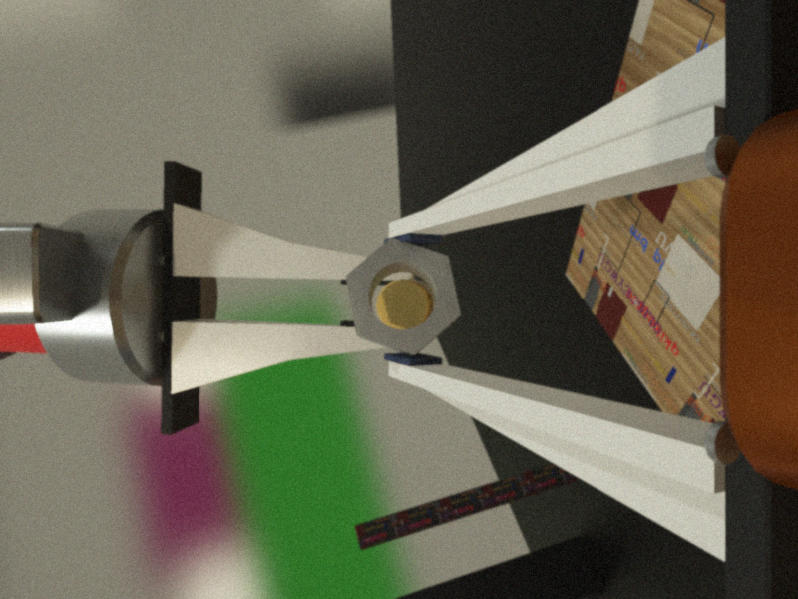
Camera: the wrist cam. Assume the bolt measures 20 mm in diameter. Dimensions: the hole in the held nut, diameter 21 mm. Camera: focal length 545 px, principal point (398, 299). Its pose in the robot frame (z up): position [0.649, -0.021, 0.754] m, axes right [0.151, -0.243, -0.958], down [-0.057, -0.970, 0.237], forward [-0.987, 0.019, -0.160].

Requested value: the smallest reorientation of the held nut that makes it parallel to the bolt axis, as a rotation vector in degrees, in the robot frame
[2, -5, -7]
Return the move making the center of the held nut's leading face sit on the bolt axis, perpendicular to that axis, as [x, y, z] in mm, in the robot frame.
[-0.3, -0.9, 1.4]
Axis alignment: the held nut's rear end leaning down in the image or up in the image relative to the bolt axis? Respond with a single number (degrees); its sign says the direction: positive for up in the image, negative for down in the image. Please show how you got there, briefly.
Leading end at (403, 302)
10 mm back along its center line: (402, 298)
If it were straight, that would be at (400, 302)
The difference has a component of 4.3 px up in the image
At about 3.16 px/mm, that's 4.3 / 3.16 = 1.4 mm
Its rear end leans asin(1.4 / 10) = 8° that way, so its leading end points down in the image
=> 8
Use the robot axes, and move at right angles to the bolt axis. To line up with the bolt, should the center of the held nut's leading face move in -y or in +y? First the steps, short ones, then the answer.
Move right ≈ -1.2 mm, along [0.23, -0.24, -0.94]
Move down in the image ≈ 1.3 mm, along [-0.06, -0.97, 0.24]
y: -1.2 × -0.24 + 1.3 × -0.97 = -1.0 mm
=> -y
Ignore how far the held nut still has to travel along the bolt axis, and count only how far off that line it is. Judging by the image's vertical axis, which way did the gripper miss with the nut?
Up
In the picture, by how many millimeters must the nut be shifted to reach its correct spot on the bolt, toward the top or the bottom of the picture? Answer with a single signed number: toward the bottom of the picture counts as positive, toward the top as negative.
+1.3 mm
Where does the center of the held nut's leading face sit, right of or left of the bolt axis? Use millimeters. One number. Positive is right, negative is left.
1.2
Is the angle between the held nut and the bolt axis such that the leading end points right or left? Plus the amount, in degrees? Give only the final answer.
left, 4°
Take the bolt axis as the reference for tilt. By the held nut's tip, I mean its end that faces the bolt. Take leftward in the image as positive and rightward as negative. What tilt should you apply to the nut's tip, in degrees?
-4°
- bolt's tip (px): (402, 305)
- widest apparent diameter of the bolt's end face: 50 px
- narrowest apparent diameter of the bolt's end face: 50 px
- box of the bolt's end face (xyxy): [377, 280, 427, 330]
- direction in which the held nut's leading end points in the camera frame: [0.01, 0.14, 0.99]
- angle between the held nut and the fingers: 26°
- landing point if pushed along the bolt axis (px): (405, 302)
